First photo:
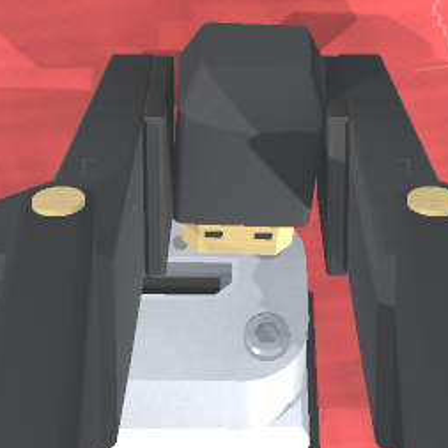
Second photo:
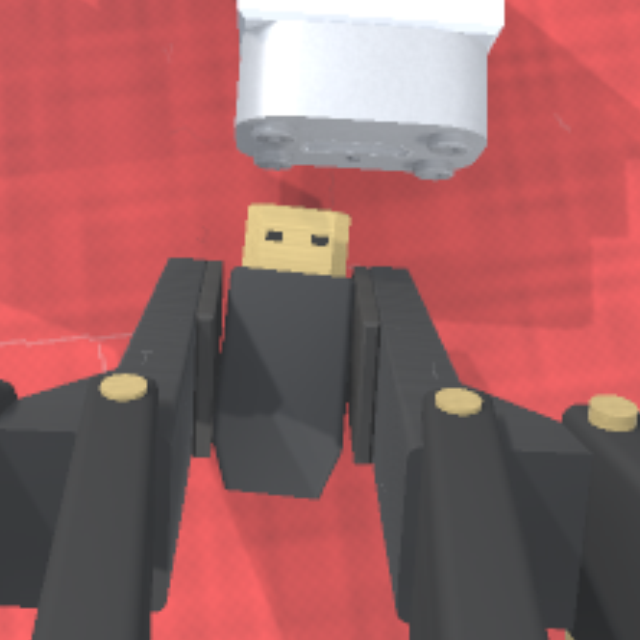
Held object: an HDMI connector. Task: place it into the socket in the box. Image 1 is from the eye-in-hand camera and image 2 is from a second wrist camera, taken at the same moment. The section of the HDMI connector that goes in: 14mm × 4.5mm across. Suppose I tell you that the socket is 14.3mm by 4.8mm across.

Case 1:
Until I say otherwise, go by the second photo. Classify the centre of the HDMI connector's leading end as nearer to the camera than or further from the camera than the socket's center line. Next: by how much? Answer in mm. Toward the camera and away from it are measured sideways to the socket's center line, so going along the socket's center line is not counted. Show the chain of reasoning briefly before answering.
The second photo: tip at x=299, y=210, socket at x=357, y=148
The first photo: tip at x=236, y=239, socket at x=178, y=278
Let g be the gap along the axis, d the offset away from the second photo's camera, and s the offset to the right in the second photo
s ≈ -7.6 mm
In the second photo it looks 8.8 mm out along the axis: 0.97 g + 0.26 d + 0.01 s = 8.8
In the first photo it looks 4.4 mm out along the axis: 0.51 g + 0.86 d + 0.02 s = 4.4
Solving: g = 9.2 mm, d = -0.2 mm
Final answer: 0.2 mm nearer
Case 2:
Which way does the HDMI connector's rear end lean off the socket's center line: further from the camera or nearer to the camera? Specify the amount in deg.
1 degree further
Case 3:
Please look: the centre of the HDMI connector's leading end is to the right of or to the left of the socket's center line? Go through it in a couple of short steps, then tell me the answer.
Tip at x=299, y=210, socket at x=357, y=148
Gap along the axis ≈ 9.2 mm
Pushed straight in, it lands at x=303, y=145
Its miss has a component of 54.0 px to the left
Scale that way ≈ 7.14 px/mm
Offset = 54.0 / 7.14 = 7.6 mm
Final answer: left
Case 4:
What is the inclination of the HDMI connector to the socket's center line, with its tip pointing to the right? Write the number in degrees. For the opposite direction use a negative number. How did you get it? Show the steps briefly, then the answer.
Tip at x=299, y=210
30 mm back along its center line: x=276, y=438
If it were straight, that would be at x=286, y=439
The difference has a component of 9.7 px to the left
At about 7.73 px/mm, that's 9.7 / 7.73 = 1.3 mm
Its rear end leans asin(1.3 / 30) = 2° that way, so its tip points to the right
Final answer: 2
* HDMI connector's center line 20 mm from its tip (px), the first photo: x=246, y=141
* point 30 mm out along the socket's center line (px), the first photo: x=174, y=139
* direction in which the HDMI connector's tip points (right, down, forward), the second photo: [0.10, -0.95, 0.30]
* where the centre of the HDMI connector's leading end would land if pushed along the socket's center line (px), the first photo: x=235, y=278
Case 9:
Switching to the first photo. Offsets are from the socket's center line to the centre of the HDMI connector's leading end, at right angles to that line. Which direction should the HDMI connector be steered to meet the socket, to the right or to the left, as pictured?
It should be steered to the left.
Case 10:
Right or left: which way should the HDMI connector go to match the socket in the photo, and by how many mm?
Left, 7.6 mm
